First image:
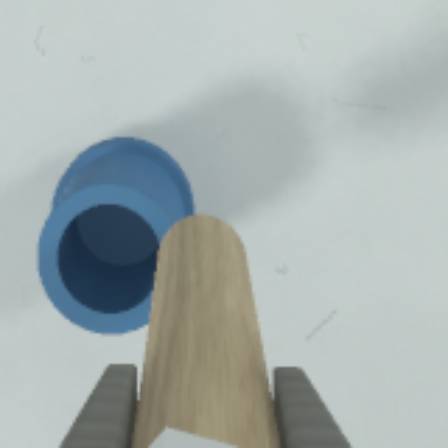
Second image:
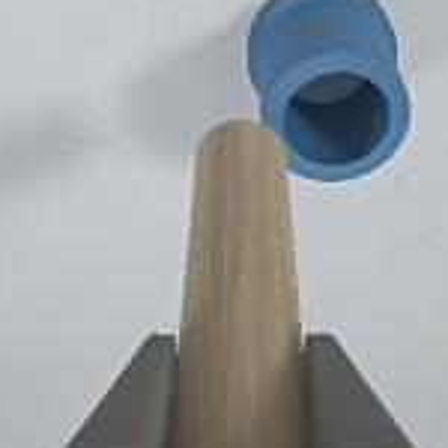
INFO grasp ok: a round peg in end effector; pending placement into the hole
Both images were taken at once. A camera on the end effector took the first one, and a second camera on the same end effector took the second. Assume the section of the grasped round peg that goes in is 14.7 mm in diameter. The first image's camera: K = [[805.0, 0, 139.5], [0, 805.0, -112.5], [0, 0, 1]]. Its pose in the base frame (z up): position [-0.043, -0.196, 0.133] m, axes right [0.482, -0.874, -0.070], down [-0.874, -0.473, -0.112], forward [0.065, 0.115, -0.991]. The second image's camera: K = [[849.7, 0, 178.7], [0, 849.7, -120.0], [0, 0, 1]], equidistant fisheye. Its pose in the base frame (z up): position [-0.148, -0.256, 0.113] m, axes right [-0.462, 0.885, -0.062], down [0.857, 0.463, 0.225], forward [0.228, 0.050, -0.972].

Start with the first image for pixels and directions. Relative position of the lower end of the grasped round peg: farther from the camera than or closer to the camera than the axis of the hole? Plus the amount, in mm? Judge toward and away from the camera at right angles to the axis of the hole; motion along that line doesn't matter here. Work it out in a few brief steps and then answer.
The first image: tip at [202, 256], hole at [109, 258]
The second image: tip at [240, 152], hole at [336, 120]
Let g be the gap along the axis, d the offset away from the first image's camera, and s the offset to the right in the first image
s ≈ 15.8 mm
In the first image it looks -5.1 mm out along the axis: 0.33 g + 0.93 d - 0.14 s = -5.1
In the second image it looks 1.8 mm out along the axis: 0.5 g - 0.8 d - 0.33 s = 1.8
Solving: g = 5.8 mm, d = -5.2 mm
Answer: Closer, 5.2 mm
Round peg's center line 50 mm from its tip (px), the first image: [205, 416]
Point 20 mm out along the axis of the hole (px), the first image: [95, 303]
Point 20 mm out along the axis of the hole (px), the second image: [350, 184]
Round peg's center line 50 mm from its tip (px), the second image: [240, 369]
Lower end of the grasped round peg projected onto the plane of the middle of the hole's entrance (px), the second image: [240, 134]
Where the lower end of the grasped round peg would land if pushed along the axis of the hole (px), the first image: [202, 245]
